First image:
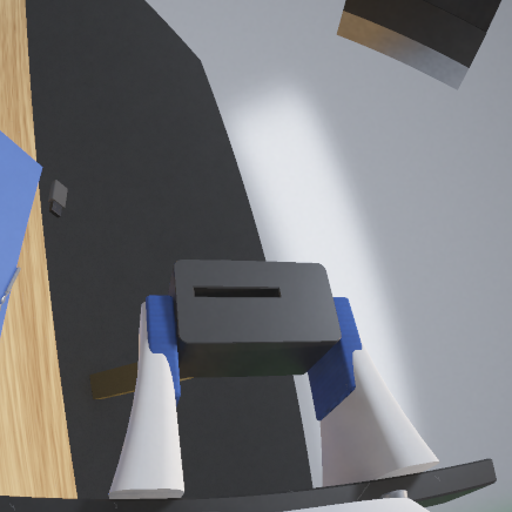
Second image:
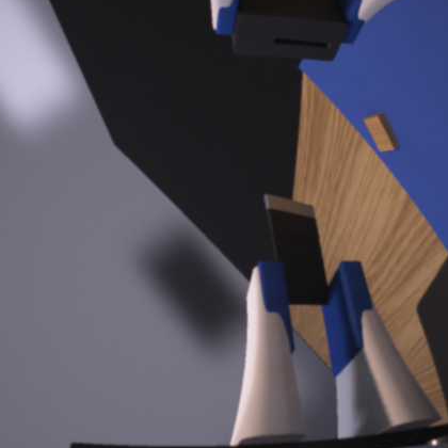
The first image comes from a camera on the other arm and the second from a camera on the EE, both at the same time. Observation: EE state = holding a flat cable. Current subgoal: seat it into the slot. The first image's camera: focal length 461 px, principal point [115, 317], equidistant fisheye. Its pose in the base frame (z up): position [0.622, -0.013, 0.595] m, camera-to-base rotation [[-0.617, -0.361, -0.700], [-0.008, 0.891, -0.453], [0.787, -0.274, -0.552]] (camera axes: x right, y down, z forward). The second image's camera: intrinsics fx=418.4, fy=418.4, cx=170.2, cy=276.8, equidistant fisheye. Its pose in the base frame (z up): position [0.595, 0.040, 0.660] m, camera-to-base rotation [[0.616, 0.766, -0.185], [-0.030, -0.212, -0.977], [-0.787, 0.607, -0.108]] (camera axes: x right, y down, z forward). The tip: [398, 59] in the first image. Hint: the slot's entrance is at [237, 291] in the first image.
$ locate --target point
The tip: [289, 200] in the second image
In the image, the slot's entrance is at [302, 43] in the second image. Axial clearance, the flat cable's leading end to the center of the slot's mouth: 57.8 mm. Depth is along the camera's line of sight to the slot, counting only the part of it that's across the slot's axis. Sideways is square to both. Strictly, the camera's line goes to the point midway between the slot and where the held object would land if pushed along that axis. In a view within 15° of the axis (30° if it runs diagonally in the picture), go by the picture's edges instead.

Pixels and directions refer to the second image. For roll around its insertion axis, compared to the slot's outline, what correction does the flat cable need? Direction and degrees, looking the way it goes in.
Counterclockwise 30.1°
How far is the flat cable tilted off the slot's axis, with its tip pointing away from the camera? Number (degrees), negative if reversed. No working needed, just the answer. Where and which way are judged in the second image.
1.7
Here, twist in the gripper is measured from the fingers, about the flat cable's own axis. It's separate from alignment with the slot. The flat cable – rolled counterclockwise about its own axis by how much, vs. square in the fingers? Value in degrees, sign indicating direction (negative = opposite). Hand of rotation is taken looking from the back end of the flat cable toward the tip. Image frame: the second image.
-30.0
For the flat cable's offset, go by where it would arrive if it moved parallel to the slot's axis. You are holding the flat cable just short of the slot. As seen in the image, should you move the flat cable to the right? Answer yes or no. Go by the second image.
Yes
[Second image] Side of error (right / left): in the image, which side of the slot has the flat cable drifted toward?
Left
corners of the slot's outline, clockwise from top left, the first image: [193, 287], [278, 288], [280, 296], [194, 296]
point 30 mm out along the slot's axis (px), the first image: [278, 199]
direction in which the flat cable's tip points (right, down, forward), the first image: [0.08, 0.40, 0.91]
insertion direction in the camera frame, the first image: [0.00, 0.45, 0.89]
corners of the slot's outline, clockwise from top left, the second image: [275, 39], [329, 44], [328, 48], [274, 43]
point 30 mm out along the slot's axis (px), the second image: [317, 114]
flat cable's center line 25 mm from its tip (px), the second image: [305, 288]
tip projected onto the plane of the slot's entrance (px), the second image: [268, 46]
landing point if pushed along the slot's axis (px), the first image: [283, 281]
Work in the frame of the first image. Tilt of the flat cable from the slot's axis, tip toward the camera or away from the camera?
away
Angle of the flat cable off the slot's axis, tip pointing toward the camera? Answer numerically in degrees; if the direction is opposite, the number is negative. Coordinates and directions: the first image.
-5.3
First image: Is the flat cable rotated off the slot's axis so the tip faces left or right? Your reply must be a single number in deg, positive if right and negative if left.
2.1
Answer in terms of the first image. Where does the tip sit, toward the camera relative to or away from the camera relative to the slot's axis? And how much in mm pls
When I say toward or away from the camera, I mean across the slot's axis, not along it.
away, 8.5 mm
